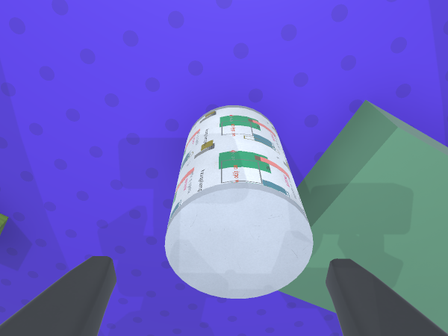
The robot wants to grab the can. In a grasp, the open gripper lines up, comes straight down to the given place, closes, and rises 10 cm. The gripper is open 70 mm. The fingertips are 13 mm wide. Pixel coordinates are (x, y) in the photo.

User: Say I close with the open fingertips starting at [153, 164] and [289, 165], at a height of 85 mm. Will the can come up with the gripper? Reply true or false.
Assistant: false
